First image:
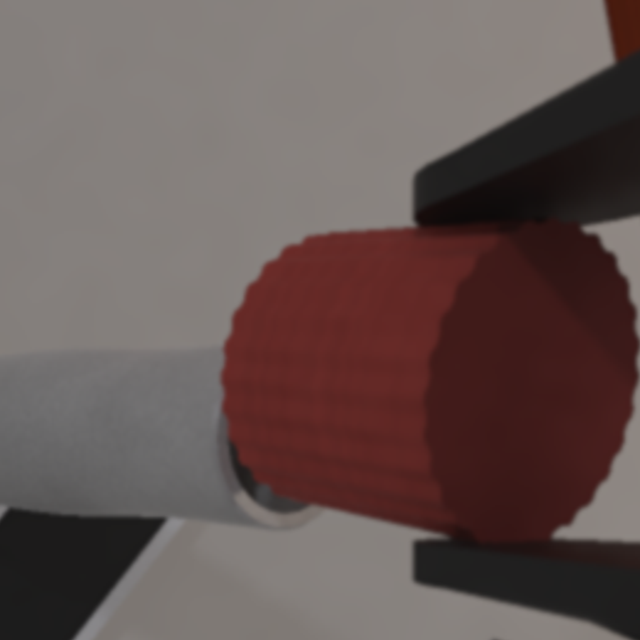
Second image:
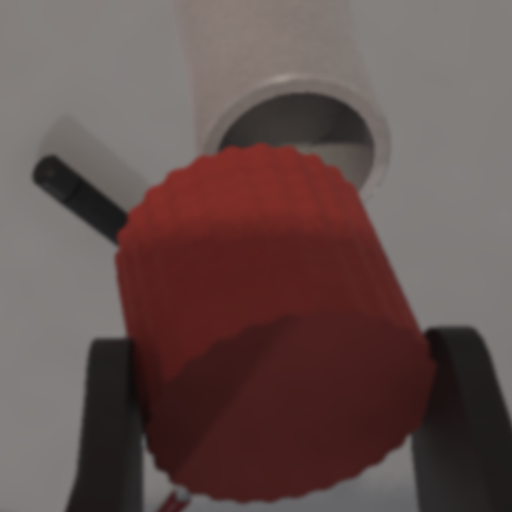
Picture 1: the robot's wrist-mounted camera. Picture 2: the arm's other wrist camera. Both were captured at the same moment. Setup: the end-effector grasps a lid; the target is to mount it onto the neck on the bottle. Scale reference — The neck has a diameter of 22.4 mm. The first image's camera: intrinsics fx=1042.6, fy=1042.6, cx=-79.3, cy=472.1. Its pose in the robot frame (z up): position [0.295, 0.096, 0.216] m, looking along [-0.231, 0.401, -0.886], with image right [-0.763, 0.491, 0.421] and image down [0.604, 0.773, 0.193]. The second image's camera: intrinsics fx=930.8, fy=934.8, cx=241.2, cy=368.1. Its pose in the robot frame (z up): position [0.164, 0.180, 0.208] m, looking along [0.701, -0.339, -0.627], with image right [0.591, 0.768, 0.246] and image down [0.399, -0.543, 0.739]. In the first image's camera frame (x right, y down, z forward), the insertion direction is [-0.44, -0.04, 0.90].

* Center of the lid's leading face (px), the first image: (324, 369)
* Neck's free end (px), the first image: (288, 434)
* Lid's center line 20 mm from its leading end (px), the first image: (500, 384)
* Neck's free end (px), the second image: (294, 163)
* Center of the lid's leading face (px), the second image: (242, 252)
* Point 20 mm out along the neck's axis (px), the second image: (322, 285)
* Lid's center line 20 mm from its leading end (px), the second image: (285, 389)
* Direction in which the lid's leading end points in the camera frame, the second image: [-0.21, -0.74, 0.64]
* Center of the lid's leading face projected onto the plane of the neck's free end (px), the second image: (234, 199)
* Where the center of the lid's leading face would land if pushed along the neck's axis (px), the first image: (260, 373)
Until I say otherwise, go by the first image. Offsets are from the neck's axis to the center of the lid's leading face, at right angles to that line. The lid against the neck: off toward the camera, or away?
toward the camera
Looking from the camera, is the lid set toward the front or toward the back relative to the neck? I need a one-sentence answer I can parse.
It is set toward the front.
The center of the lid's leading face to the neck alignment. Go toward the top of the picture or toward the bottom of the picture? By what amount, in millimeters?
Down, 7 mm
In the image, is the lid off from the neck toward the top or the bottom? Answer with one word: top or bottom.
top
